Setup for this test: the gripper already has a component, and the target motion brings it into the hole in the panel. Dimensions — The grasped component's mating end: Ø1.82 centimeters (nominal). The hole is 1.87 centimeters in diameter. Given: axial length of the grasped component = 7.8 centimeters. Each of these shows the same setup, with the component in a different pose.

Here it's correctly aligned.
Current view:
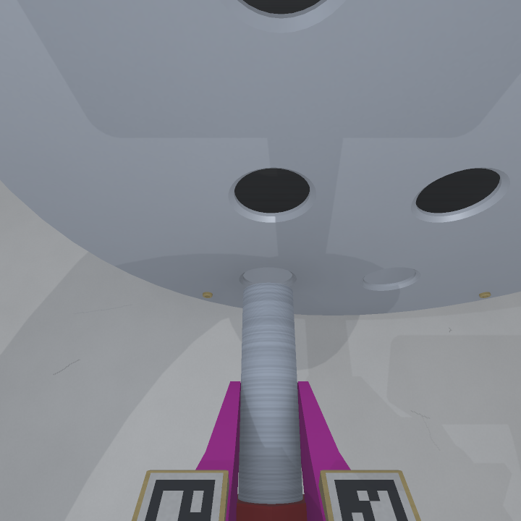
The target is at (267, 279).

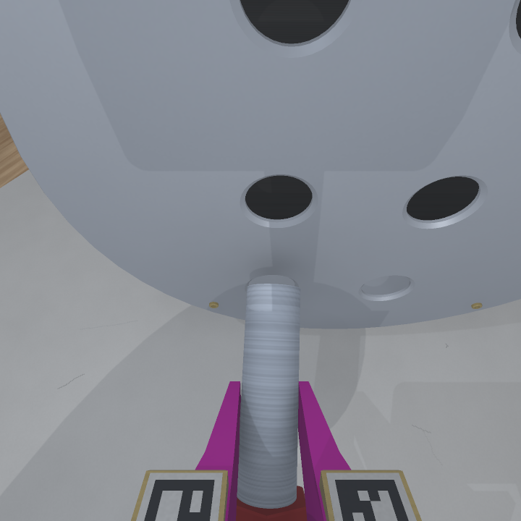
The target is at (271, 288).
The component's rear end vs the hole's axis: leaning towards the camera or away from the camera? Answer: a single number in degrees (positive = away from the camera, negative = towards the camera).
20
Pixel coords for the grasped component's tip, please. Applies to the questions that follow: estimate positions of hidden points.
(273, 288)
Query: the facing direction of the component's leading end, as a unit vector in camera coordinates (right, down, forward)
[0.05, -0.97, 0.23]

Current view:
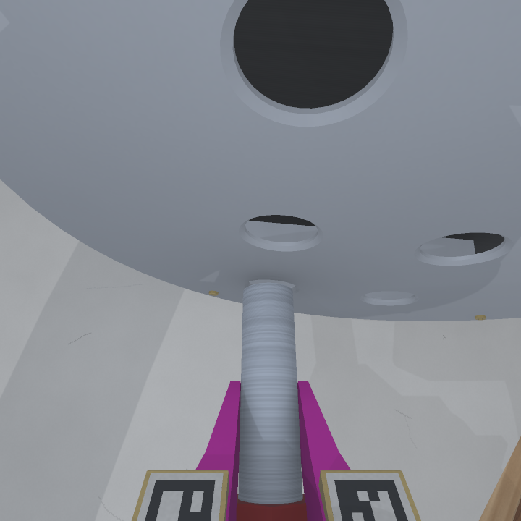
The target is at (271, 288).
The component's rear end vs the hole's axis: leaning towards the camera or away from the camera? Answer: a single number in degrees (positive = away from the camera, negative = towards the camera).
-7
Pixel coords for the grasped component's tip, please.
(267, 292)
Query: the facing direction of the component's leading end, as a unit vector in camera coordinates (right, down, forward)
[0.00, -0.89, 0.46]

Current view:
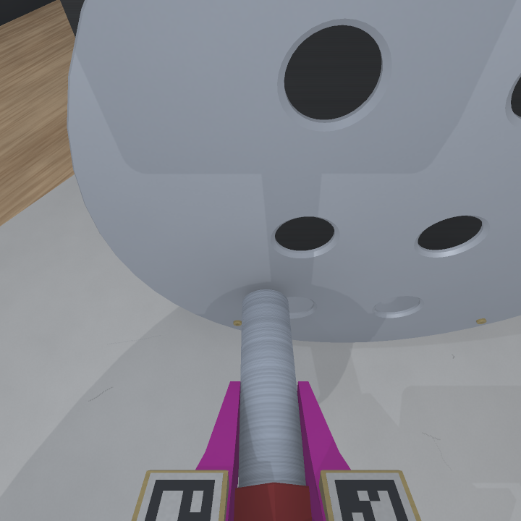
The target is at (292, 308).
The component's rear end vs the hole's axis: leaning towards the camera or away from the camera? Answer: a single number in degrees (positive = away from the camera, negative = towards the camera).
-10
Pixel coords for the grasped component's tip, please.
(265, 304)
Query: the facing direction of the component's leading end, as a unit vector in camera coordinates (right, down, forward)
[-0.02, -0.71, 0.70]

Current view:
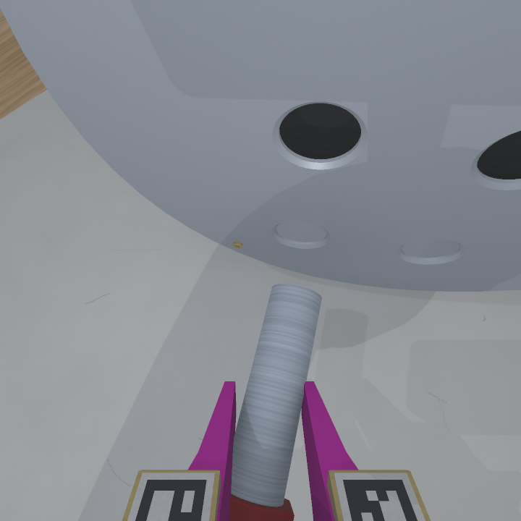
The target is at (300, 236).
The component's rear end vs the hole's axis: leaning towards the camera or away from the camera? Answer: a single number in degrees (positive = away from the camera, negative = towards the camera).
-2
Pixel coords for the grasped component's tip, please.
(296, 293)
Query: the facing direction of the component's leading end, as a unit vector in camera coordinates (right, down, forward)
[0.25, -0.89, 0.39]

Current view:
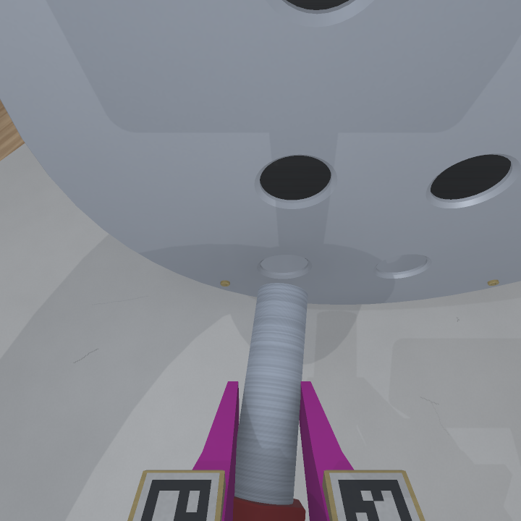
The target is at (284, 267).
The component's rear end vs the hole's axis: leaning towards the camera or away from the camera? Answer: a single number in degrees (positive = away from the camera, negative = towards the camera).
-1
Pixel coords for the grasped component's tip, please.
(282, 293)
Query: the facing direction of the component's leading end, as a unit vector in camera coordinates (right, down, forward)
[0.13, -0.88, 0.46]
